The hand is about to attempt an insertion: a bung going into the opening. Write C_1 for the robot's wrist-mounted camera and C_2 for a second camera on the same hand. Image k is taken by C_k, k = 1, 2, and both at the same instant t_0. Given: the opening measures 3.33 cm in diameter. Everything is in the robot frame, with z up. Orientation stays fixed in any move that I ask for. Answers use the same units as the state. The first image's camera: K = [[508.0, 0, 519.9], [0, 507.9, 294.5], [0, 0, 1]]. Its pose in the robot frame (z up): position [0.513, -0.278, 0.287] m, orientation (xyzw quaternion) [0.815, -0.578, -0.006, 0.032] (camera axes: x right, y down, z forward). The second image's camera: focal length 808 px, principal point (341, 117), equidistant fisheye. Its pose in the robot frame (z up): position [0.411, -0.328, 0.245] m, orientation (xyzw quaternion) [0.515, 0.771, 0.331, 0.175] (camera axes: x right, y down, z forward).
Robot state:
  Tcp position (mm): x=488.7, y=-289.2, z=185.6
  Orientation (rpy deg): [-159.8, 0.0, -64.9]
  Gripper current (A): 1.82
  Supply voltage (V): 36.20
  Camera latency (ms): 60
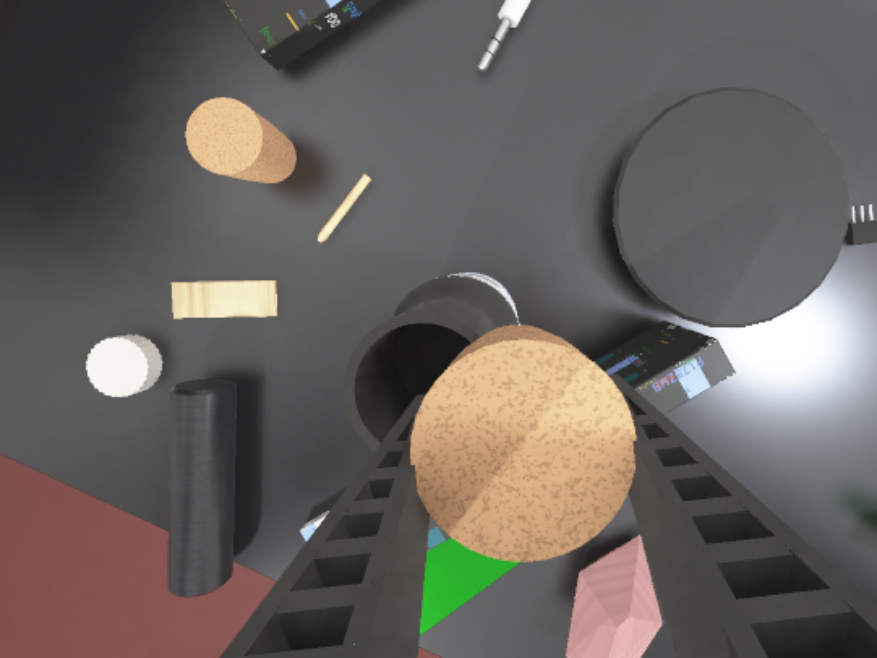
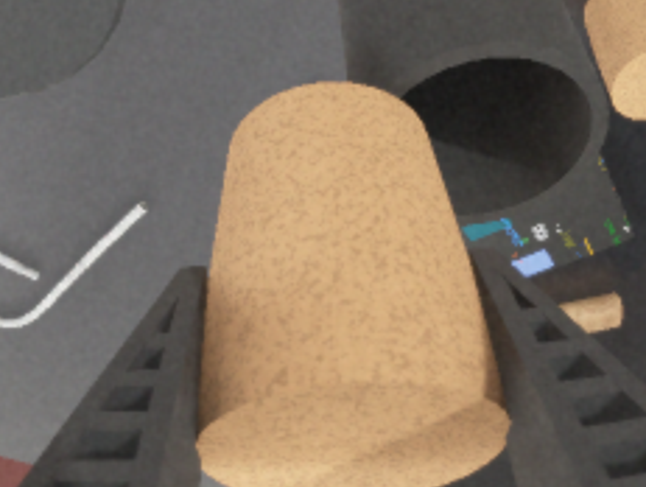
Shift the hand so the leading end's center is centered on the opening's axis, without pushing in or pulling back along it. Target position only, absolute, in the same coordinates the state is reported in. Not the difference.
x=479.3, y=-268.0, z=185.6
